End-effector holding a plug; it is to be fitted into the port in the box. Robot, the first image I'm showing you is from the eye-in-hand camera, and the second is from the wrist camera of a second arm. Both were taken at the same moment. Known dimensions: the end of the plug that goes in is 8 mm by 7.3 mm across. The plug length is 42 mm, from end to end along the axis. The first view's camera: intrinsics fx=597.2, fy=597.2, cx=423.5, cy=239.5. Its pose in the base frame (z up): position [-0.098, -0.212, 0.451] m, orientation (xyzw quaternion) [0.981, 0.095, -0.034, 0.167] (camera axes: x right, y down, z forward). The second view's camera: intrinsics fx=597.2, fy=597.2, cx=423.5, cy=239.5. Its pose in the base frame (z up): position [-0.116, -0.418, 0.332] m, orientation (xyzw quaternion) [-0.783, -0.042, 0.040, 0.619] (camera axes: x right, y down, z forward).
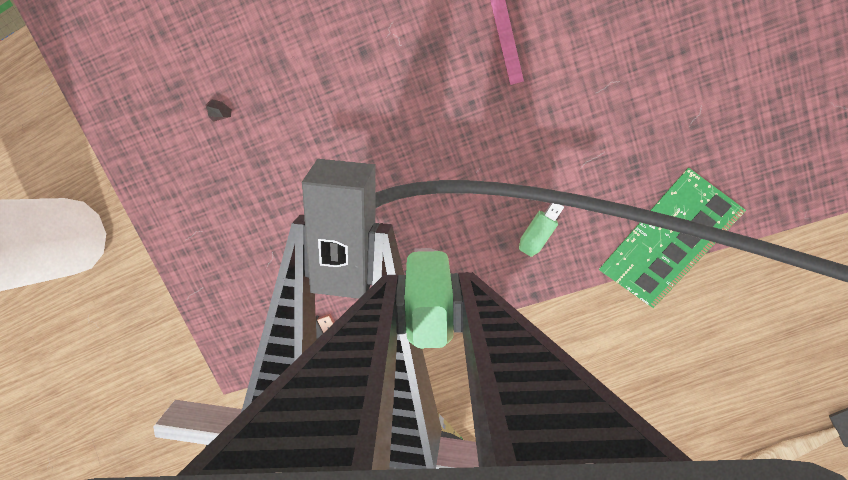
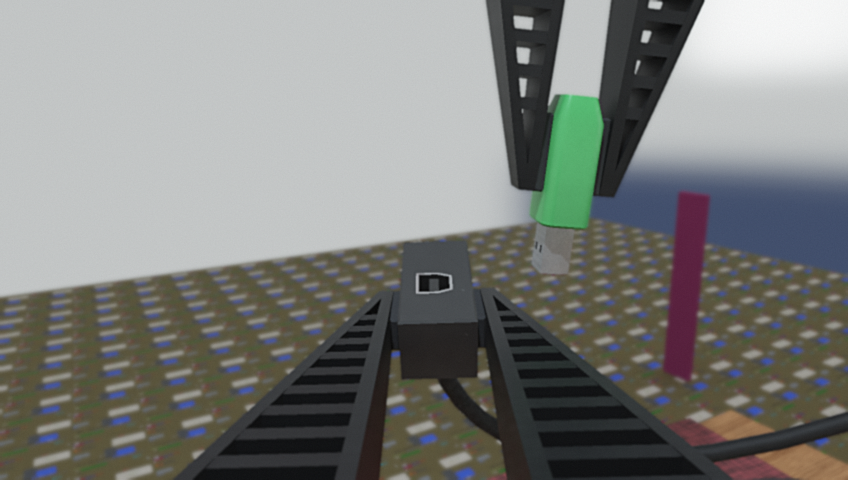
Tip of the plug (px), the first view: (427, 260)
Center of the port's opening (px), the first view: (333, 253)
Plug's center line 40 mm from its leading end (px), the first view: (429, 324)
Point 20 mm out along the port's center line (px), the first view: (313, 294)
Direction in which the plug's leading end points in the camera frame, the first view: [-0.01, -0.32, 0.95]
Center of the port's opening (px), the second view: (434, 282)
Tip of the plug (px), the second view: (549, 270)
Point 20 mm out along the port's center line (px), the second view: (431, 207)
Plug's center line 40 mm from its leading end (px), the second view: (574, 103)
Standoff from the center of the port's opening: 1 mm
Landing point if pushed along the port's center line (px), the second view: (549, 274)
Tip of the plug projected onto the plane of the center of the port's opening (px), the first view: (428, 258)
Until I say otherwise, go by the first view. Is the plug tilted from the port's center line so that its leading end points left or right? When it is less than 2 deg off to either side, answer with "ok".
Left
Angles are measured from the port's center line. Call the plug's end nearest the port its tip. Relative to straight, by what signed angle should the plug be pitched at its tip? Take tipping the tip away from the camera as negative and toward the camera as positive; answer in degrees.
+15°
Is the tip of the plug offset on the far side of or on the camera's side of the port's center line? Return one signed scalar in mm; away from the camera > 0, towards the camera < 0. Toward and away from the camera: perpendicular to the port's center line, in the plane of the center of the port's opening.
-10
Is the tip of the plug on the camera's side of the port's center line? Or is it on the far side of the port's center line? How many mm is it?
Camera's side, 10 mm
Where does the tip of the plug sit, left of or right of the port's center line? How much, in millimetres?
Right, 27 mm
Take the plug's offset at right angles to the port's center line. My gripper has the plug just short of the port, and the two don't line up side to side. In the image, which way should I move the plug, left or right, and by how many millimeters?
Left, 27 mm
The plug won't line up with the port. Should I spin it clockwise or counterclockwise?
Spin it 5° clockwise.
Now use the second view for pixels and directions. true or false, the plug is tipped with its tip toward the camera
true
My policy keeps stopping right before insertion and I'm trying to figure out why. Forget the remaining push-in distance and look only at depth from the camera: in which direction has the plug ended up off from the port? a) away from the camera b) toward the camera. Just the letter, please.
a
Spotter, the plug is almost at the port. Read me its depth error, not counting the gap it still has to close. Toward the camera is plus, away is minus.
-5 mm
